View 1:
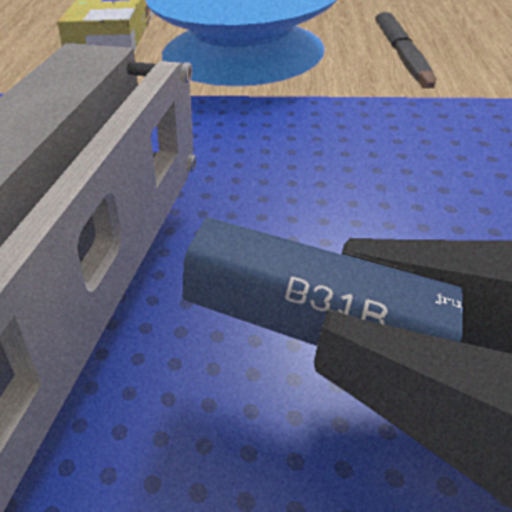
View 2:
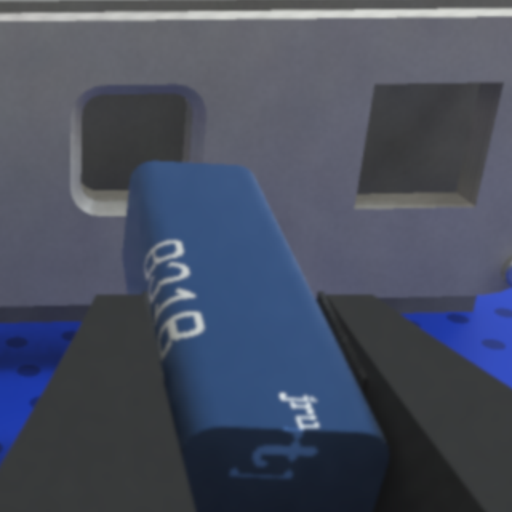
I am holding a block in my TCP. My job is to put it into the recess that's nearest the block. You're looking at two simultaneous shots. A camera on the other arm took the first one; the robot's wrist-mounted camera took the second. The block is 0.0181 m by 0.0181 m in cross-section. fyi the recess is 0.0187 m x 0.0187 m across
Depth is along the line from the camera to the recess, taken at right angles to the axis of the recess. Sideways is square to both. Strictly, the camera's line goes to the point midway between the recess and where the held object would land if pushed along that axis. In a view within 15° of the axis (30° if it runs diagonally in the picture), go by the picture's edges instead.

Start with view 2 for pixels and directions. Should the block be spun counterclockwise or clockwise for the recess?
Counterclockwise

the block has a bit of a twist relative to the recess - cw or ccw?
cw

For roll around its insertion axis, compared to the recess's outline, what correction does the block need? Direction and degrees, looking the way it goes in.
Counterclockwise 3°

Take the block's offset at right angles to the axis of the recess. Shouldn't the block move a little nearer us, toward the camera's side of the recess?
Yes

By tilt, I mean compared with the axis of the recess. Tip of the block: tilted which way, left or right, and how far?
4° to the right

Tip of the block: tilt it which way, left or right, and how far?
4° to the left

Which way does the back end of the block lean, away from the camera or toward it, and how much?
Away from the camera, 2 degrees.

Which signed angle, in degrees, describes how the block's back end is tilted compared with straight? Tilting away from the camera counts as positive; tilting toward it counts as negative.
+2°

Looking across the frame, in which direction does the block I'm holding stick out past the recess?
To the right.

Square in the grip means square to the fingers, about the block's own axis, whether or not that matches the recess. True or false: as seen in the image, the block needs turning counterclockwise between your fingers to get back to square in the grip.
True

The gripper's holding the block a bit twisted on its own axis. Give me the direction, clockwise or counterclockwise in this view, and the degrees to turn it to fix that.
Counterclockwise, 3°
